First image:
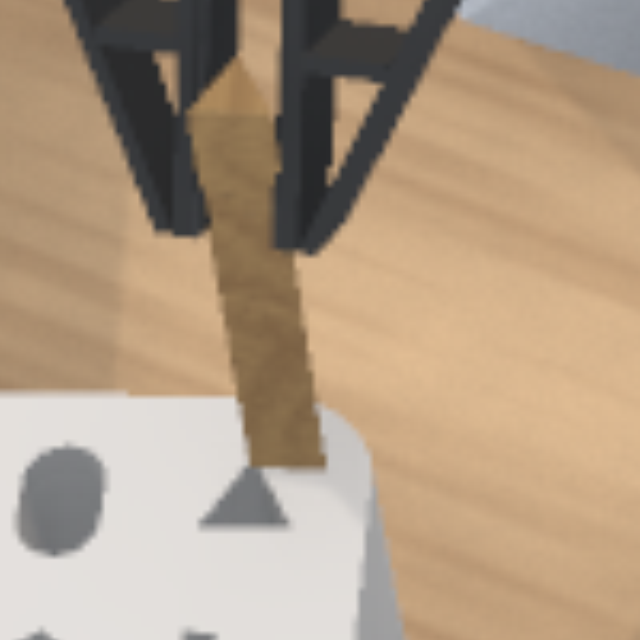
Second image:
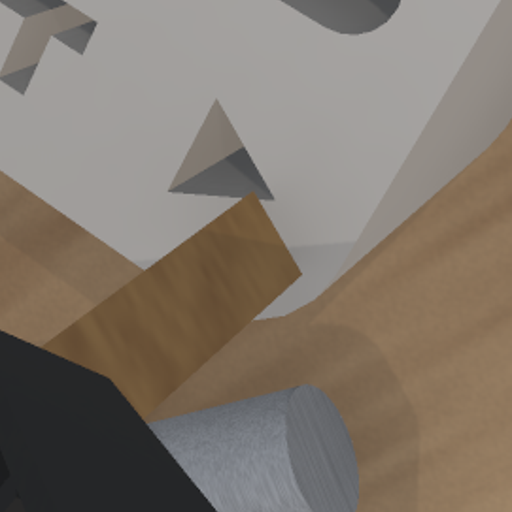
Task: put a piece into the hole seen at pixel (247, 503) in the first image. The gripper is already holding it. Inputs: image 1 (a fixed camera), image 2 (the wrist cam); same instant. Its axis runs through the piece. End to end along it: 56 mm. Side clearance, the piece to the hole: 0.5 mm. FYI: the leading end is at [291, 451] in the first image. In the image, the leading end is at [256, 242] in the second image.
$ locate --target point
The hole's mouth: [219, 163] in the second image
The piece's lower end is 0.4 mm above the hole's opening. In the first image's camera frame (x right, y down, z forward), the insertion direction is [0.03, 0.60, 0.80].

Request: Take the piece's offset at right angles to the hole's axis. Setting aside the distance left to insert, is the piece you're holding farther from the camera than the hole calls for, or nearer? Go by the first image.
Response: Farther

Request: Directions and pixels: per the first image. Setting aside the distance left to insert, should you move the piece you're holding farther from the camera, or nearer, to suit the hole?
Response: Nearer

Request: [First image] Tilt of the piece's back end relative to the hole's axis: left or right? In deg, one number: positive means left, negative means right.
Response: -2

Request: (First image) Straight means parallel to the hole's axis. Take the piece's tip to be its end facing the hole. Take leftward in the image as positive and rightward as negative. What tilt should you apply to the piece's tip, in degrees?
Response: -2°

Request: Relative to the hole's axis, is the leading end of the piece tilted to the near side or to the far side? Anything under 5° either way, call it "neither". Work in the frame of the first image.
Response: neither

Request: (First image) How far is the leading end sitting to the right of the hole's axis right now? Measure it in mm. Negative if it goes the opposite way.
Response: 5.1

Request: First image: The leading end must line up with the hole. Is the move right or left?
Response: Left

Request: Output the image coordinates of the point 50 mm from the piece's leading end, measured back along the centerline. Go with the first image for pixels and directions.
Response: [239, 134]

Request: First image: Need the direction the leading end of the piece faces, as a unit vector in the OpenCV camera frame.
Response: [0.01, 0.61, 0.79]

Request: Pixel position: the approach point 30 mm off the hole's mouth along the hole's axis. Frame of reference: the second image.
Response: [26, 278]

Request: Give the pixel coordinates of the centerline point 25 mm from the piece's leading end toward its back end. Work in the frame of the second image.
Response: [110, 361]

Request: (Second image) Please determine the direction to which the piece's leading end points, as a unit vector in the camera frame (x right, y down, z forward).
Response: [0.52, -0.24, 0.82]

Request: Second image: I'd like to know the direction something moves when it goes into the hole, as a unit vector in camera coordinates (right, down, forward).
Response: [0.52, -0.21, 0.83]

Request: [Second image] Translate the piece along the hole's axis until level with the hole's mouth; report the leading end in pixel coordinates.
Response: [259, 240]

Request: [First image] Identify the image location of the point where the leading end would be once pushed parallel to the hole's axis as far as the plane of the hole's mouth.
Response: [291, 453]

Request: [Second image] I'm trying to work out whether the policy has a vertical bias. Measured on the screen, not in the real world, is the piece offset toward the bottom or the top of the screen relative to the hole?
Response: Bottom

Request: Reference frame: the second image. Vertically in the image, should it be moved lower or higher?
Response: Higher
